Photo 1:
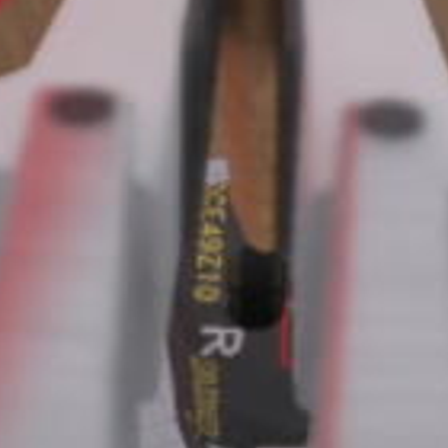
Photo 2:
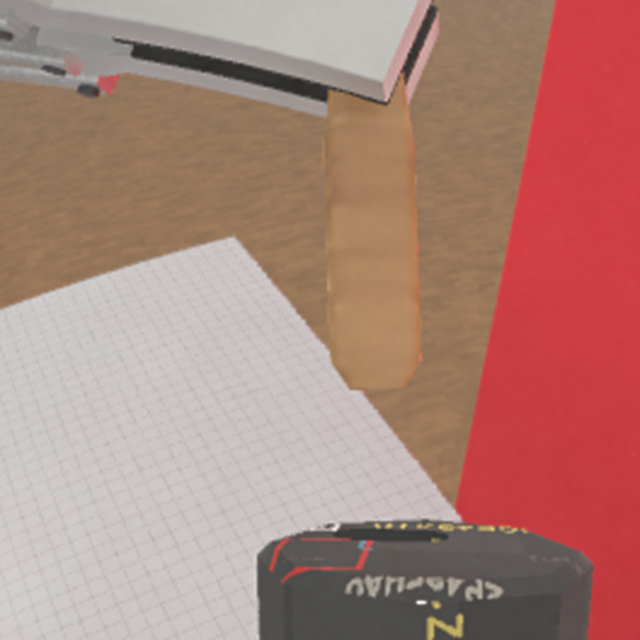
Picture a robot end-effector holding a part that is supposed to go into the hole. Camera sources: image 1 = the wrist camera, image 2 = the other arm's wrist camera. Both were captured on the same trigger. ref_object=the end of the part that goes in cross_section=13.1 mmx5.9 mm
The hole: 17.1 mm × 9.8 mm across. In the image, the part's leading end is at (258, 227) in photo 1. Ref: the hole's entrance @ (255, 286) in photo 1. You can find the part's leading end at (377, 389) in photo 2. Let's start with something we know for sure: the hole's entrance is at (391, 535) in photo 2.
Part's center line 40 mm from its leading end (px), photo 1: (252, 57)
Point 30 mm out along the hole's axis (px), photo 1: (258, 180)
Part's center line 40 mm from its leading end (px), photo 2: (368, 122)
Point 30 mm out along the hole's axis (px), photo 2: (395, 328)
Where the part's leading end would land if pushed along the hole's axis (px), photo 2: (375, 534)
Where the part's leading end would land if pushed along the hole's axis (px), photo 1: (256, 298)
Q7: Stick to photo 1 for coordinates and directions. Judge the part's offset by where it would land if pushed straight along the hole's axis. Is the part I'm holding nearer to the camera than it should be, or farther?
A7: It's nearer than it should be.
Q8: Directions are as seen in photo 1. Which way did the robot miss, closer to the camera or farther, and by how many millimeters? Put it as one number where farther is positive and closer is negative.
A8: -2.3 mm
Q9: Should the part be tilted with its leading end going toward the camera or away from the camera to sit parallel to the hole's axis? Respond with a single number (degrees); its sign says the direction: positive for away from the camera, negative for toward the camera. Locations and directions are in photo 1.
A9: -3
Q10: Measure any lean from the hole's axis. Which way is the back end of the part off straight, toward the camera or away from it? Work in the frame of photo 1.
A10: Toward the camera, by 3°.
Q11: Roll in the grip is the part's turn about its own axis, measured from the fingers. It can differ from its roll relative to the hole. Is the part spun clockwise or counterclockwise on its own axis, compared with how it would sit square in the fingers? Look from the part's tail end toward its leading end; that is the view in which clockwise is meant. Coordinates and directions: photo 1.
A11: Counterclockwise
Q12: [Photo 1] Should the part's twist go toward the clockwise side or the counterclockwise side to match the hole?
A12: clockwise
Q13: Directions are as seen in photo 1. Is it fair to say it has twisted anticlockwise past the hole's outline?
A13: Yes
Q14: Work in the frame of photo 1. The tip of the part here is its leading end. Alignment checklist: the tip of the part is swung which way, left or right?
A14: right
